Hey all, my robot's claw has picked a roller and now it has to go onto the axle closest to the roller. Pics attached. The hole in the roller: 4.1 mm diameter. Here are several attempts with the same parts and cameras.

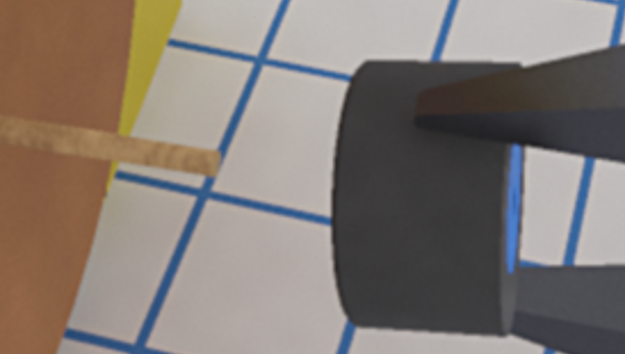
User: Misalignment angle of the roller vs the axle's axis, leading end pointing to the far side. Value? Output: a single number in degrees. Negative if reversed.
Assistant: 5
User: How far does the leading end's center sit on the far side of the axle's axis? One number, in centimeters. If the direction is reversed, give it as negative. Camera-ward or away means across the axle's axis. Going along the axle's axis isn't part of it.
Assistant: -0.07
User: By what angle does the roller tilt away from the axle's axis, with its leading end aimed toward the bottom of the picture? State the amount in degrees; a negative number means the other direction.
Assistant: 7
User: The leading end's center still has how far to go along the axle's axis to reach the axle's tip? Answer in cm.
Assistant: 2.11 cm

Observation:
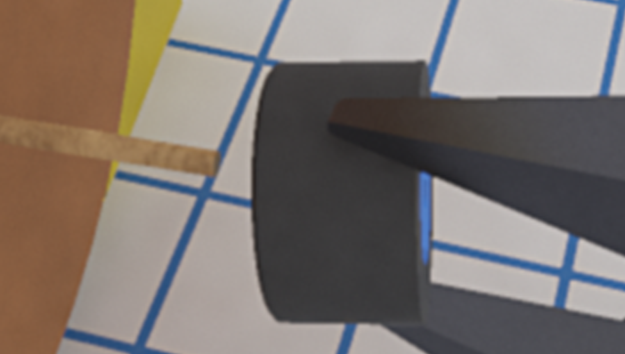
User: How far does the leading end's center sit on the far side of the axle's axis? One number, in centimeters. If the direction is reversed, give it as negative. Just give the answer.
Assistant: 0.23
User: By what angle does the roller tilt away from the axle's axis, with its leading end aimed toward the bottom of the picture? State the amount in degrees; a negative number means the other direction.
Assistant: 9
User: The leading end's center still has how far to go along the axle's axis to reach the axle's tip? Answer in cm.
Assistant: 0.88 cm

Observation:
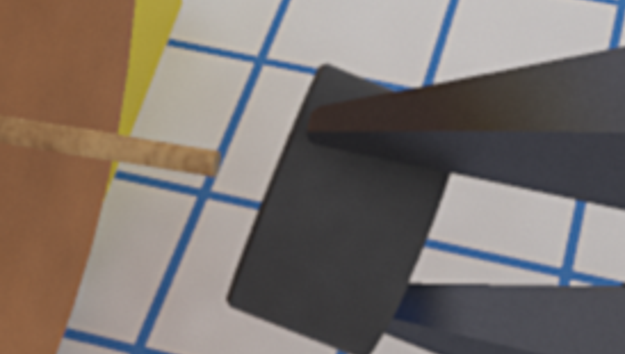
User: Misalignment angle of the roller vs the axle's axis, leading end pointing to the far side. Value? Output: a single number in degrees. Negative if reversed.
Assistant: -10
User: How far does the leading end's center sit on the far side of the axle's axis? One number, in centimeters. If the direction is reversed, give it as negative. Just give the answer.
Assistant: 0.05
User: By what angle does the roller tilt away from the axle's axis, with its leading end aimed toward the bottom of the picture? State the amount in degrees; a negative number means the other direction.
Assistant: -13
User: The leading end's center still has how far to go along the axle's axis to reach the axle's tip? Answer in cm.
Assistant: 0.83 cm

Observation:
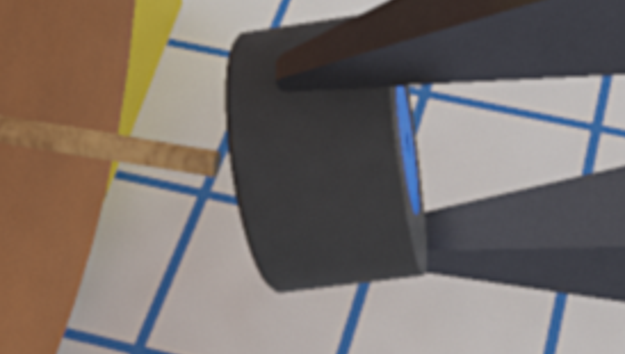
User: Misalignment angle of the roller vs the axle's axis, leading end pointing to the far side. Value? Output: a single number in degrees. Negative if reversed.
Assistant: 0
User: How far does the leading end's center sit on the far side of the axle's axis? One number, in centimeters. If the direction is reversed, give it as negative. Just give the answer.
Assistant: 0.07
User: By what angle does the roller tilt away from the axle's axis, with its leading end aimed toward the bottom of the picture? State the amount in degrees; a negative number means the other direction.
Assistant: 17
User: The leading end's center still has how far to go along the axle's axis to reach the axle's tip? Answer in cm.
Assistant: 0.59 cm

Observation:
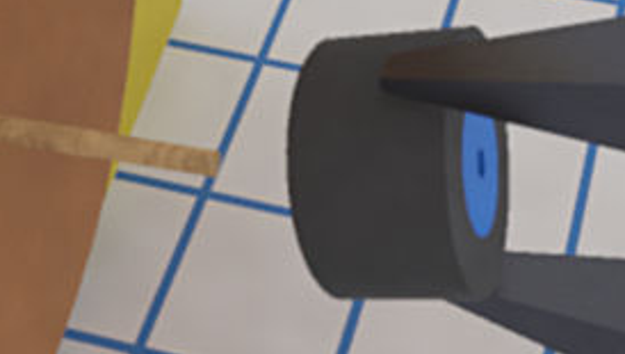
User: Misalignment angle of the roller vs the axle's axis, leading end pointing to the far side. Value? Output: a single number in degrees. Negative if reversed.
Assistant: 12
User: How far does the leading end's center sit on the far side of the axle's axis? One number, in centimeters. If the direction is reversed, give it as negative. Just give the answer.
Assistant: 0.28
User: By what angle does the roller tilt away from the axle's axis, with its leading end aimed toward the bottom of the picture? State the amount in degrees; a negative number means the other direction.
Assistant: 11
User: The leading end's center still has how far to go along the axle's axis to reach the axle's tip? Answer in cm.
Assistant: 1.65 cm
